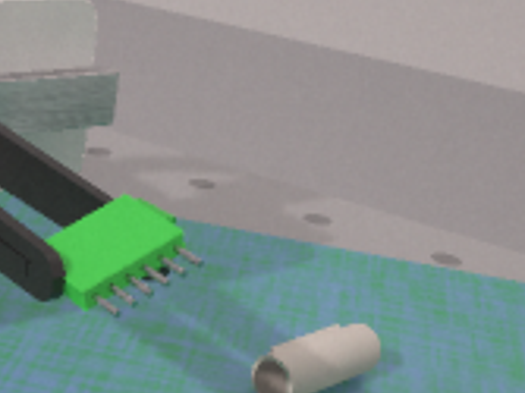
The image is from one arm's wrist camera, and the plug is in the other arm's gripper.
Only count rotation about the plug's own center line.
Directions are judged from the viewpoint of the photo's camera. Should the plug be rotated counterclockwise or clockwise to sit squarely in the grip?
clockwise

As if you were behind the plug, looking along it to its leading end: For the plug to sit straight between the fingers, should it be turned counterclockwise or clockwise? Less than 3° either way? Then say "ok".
counterclockwise

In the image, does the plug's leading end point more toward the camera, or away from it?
toward

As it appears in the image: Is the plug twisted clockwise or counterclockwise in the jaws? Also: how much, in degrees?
counterclockwise, 21.4°
